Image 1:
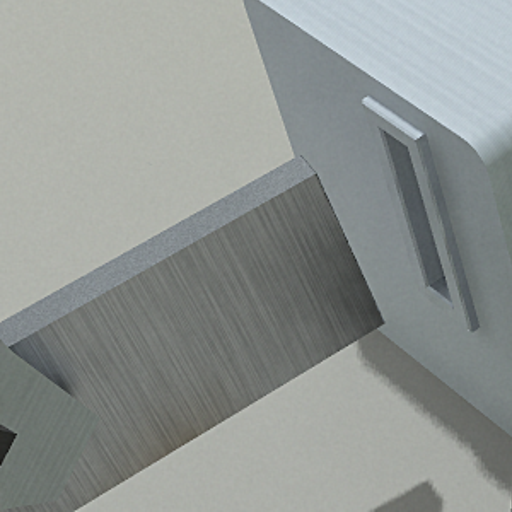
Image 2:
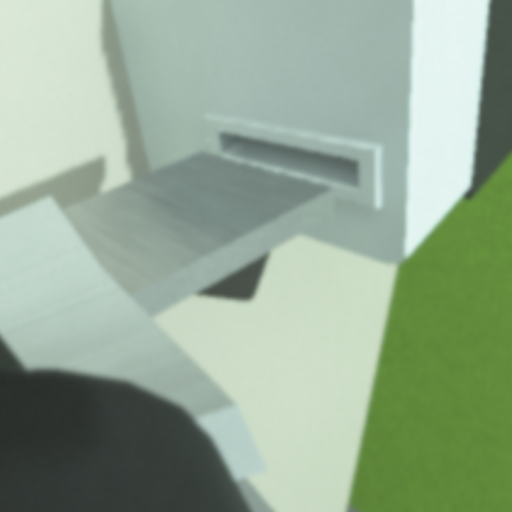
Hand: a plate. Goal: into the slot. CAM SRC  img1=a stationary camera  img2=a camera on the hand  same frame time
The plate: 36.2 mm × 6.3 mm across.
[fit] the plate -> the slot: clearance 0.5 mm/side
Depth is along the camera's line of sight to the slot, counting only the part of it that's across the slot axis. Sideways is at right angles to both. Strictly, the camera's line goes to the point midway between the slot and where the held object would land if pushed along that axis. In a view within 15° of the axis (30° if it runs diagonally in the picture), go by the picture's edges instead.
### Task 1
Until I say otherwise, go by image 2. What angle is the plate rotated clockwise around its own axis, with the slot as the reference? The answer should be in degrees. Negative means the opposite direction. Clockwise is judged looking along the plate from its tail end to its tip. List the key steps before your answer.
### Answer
Across its tip, its midline runs from [260, 167] to [261, 192]
Matched to the slot, that would run from [261, 167] to [261, 191]
So it's rolled about 2° counterclockwise
Final answer: -2

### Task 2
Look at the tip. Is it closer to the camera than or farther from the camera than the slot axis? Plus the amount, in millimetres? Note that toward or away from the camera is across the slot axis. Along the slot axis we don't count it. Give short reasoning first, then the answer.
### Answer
Image 2: tip at [261, 179], slot at [281, 157]
Image 1: tip at [344, 240], slot at [417, 220]
Let g be the gap along the axis, d the offset away from image 2's camera, and s the offset downward in image 2
s ≈ 1.0 mm
In image 2 it looks 6.4 mm out along the axis: 0.72 g + 0.7 d = 6.4
In image 1 it looks -3.9 mm across the axis (down is positive): 1.0 d - 0.05 s = -3.9
Solving: g = 12.6 mm, d = -3.8 mm
Final answer: 3.8 mm closer

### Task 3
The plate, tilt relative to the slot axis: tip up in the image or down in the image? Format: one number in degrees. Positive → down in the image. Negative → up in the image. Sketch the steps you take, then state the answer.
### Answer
Tip at [261, 179]
30 mm back along its center line: [162, 226]
If it were straight, that would be at [174, 251]
The difference has a component of 26.2 px up in the image
At about 4.92 px/mm, that's 26.2 / 4.92 = 5.3 mm
Its tail end leans asin(5.3 / 30) = 10° that way, so its tip points down in the image
Final answer: 10

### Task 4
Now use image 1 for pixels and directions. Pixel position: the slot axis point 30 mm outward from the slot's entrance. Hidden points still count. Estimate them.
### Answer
[269, 319]

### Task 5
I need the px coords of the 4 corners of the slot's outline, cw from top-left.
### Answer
[380, 129], [406, 147], [452, 306], [427, 287]

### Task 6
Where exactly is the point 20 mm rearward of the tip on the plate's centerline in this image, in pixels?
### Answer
[236, 304]

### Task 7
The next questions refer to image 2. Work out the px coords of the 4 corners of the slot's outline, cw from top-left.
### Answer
[217, 131], [357, 161], [357, 189], [220, 154]

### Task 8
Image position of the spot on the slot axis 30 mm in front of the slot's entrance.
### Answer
[202, 222]

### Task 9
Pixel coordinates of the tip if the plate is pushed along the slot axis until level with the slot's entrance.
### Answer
[293, 153]

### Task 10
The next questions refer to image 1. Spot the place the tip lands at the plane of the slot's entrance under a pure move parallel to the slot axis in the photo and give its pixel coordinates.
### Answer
[405, 200]
